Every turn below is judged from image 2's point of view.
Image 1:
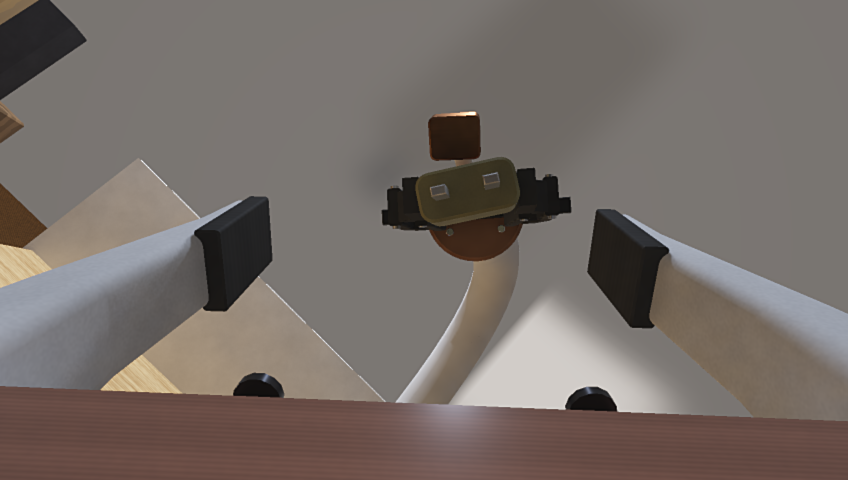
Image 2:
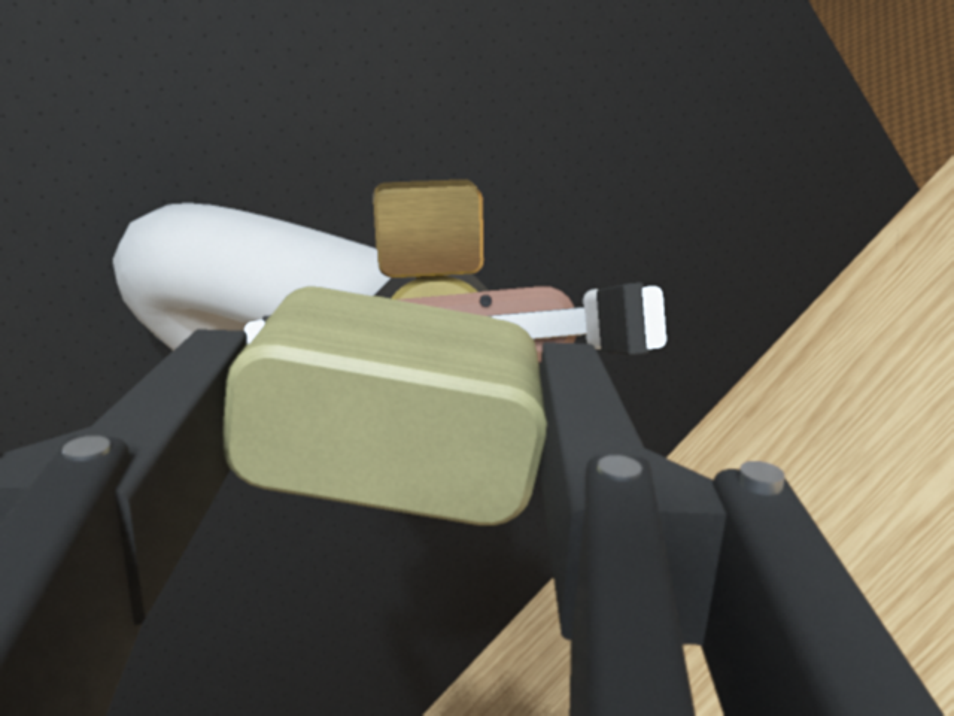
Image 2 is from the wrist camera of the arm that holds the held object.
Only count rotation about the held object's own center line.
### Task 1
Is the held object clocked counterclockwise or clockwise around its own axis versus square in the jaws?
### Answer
Clockwise
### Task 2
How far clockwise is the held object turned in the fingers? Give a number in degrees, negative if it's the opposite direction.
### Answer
+8
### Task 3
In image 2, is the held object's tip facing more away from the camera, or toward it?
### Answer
Away
